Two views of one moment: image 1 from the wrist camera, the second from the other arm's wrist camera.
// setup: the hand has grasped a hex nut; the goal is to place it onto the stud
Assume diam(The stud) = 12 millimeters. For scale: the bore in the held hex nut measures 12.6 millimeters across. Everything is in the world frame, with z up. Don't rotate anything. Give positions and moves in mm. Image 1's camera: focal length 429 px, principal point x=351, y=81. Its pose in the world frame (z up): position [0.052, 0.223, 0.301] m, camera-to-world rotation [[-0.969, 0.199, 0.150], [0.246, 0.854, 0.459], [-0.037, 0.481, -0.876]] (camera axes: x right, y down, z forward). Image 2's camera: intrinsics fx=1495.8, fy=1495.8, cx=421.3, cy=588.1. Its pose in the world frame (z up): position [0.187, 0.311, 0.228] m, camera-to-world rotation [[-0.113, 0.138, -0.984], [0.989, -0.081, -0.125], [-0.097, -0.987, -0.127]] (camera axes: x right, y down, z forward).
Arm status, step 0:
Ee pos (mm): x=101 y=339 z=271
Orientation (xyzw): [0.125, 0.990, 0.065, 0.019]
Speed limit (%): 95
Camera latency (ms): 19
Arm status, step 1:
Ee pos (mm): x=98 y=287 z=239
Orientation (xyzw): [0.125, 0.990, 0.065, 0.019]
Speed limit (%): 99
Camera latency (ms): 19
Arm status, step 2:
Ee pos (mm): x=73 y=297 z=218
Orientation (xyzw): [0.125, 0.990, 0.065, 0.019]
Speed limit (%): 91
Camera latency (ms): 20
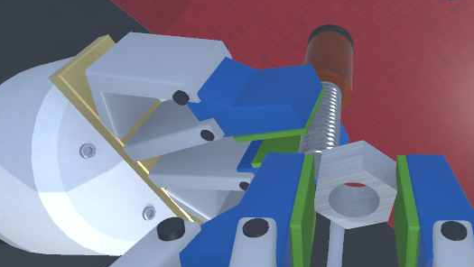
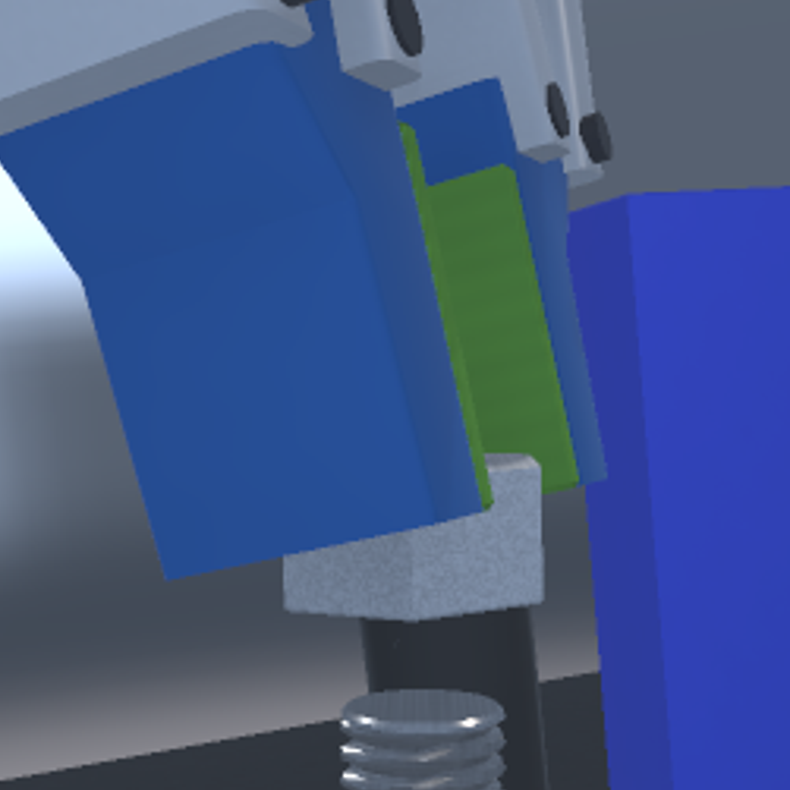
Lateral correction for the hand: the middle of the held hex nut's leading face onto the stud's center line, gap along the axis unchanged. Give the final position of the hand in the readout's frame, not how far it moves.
x=85 y=299 z=218
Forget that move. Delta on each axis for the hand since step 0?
x=-28 y=-42 z=-53
